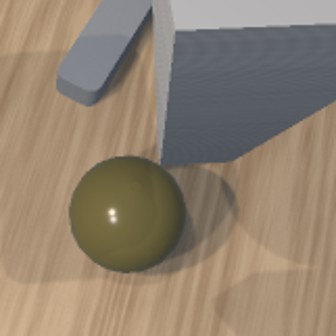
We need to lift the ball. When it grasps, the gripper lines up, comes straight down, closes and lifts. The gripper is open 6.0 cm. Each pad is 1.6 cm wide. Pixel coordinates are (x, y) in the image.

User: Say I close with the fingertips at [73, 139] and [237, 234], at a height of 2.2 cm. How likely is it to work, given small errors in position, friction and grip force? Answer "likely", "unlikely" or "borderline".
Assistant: likely
